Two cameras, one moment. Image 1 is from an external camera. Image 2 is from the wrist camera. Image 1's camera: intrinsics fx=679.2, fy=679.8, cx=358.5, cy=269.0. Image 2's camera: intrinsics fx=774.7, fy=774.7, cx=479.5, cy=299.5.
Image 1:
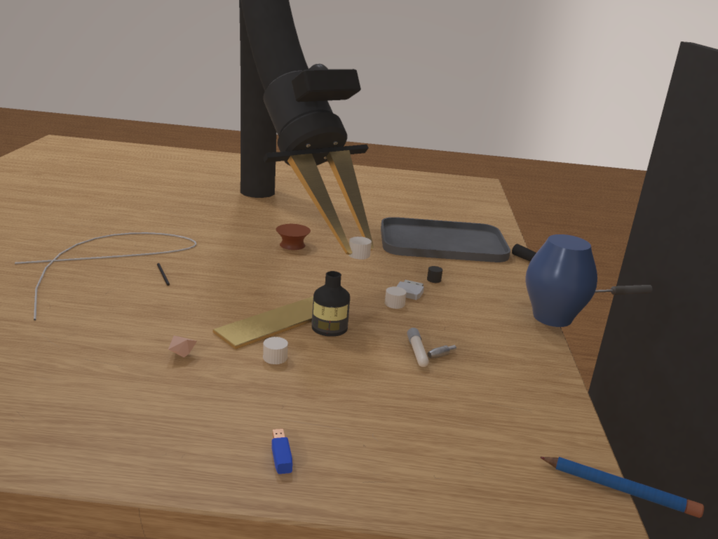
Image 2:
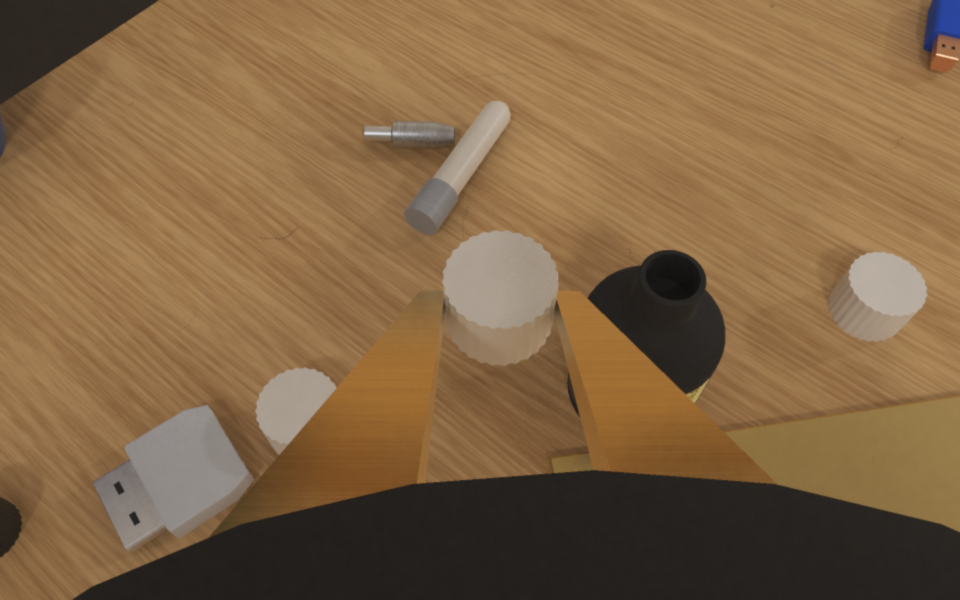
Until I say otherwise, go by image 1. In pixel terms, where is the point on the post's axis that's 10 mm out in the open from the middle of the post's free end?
(334, 264)

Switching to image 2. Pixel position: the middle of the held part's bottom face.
(499, 317)

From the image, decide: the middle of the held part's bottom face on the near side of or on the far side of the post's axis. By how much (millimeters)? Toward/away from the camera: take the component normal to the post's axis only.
near side, 25.1 mm

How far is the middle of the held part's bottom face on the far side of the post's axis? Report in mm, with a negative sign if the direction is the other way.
-25.1

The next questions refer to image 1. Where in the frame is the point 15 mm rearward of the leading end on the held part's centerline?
(360, 241)

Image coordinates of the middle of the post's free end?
(333, 274)

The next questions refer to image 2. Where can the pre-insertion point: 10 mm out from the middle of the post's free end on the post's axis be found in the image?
(682, 252)

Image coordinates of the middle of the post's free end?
(673, 276)

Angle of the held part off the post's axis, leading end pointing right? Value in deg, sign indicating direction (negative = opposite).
0

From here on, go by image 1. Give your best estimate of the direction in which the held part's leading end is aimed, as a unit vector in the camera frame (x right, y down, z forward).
[-0.08, 0.91, 0.40]

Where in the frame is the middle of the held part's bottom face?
(359, 255)

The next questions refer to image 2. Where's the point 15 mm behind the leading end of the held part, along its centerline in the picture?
(500, 280)

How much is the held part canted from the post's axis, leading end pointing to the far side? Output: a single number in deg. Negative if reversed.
1

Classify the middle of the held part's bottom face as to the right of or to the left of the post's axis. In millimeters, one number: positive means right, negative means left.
-34.9

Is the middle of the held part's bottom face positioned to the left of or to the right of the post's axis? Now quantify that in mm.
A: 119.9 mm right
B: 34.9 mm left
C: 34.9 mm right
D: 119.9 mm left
B

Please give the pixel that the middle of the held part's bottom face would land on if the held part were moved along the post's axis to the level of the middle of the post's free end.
(498, 334)

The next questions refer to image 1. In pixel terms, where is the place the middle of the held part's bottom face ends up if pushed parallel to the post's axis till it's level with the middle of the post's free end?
(358, 261)

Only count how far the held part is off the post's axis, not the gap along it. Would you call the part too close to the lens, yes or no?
No

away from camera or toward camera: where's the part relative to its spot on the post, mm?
away from camera, 35.6 mm
